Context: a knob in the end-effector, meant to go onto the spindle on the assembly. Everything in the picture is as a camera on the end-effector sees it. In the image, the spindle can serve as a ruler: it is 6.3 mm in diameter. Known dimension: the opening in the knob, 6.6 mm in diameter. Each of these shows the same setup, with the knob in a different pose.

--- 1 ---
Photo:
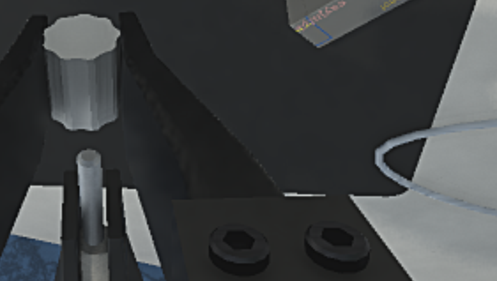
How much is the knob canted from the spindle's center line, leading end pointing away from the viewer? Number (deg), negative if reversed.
0

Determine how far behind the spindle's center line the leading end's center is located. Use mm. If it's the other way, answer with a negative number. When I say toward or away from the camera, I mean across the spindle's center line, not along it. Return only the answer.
0.0

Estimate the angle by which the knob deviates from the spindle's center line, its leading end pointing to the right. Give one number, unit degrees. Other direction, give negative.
0

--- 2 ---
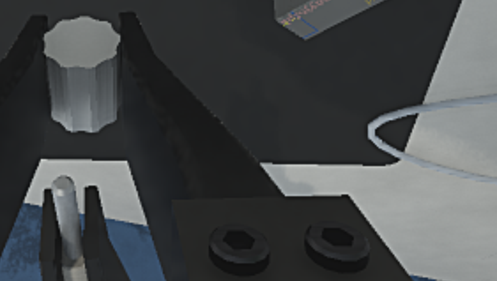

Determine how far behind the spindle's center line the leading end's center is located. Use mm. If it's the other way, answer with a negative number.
3.4

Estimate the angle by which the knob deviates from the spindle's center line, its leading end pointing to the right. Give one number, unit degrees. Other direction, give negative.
-2

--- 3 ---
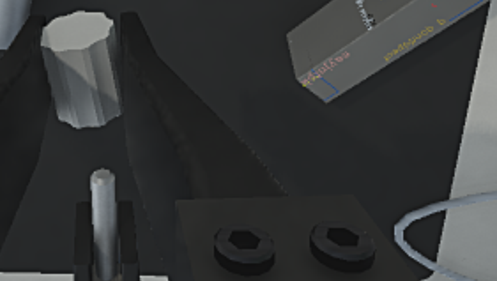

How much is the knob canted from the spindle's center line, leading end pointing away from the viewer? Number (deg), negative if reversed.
5

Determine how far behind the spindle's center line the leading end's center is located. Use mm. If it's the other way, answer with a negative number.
-2.7

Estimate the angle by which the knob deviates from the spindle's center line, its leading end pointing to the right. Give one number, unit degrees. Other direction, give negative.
8

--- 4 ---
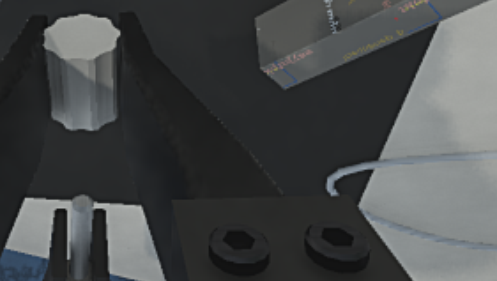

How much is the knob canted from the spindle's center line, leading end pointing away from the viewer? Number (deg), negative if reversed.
0

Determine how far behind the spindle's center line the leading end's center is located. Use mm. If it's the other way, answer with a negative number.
-1.7

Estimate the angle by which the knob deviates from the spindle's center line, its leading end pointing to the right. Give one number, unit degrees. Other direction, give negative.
5

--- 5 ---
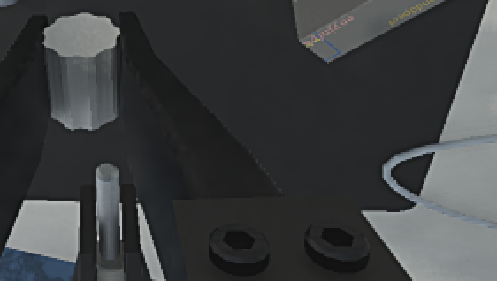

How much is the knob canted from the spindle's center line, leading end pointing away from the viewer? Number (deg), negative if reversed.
0

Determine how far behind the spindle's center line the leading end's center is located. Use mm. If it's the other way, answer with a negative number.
0.4

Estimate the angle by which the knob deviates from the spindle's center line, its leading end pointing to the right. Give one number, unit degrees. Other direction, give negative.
0

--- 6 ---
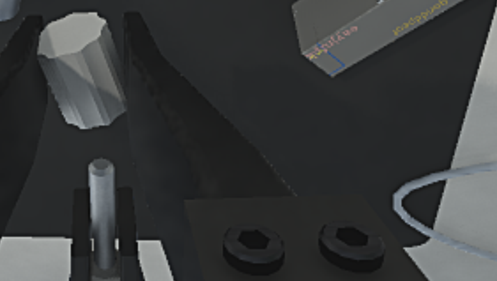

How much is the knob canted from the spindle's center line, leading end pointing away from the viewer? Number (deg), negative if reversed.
2

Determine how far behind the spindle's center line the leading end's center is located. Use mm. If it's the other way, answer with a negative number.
3.7

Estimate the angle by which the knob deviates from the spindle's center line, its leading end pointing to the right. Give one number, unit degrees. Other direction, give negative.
17

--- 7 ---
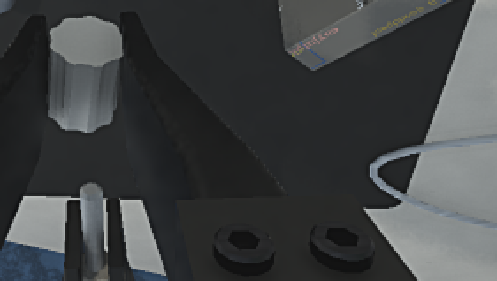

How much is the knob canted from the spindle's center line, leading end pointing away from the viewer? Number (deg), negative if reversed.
4

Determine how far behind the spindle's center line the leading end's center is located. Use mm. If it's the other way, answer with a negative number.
0.4

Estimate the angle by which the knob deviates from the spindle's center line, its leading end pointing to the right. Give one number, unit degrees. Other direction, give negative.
-7

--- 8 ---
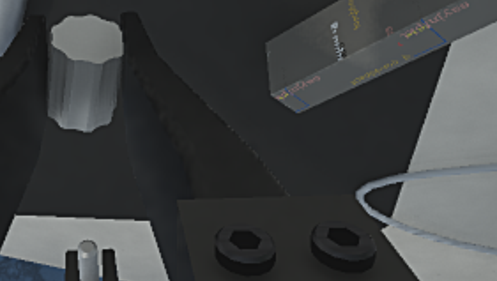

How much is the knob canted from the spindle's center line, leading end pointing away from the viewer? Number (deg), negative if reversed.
2

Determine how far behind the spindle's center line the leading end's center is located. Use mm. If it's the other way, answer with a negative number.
-1.1

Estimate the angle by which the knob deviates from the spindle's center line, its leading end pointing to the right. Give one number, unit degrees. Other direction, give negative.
-9
